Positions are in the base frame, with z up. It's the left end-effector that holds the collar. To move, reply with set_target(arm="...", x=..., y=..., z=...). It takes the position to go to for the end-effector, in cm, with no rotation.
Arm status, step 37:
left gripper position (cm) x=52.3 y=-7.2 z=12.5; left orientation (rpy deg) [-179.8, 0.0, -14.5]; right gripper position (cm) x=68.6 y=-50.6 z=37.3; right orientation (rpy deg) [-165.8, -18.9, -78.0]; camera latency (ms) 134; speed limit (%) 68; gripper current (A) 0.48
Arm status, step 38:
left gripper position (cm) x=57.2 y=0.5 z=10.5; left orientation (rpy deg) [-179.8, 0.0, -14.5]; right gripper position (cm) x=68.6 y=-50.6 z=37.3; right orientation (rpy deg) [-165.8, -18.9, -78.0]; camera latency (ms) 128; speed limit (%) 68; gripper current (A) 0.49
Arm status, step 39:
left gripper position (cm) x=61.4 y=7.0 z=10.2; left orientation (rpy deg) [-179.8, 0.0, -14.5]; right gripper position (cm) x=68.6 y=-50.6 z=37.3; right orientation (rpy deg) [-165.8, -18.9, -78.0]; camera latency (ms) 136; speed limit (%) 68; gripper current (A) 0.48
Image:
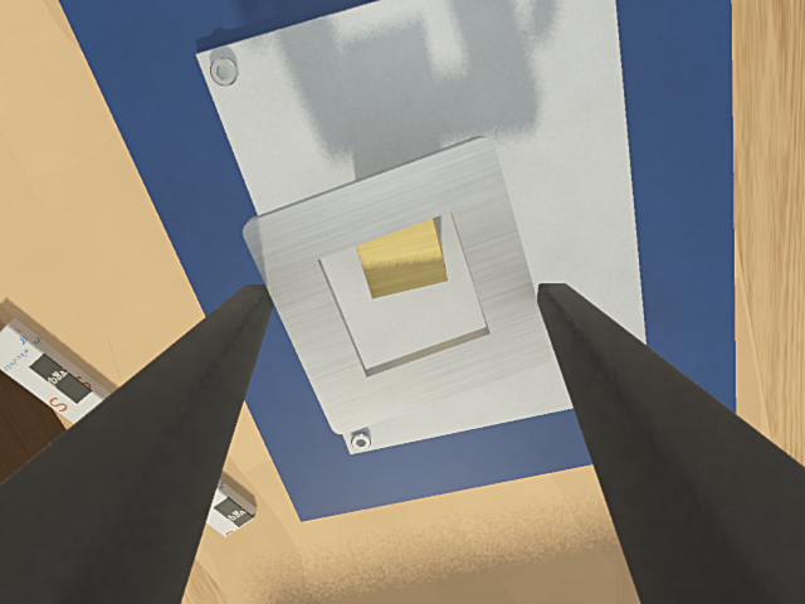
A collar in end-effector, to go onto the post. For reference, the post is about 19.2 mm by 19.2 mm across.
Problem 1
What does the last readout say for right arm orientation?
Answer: [-165.8, -18.9, -78.0]
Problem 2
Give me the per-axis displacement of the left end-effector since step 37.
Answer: x=9.1 y=14.2 z=-2.3
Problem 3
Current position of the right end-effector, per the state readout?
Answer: x=68.6 y=-50.6 z=37.3
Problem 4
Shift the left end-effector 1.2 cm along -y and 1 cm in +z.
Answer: set_target(arm="left", x=61.4, y=5.8, z=11.2)
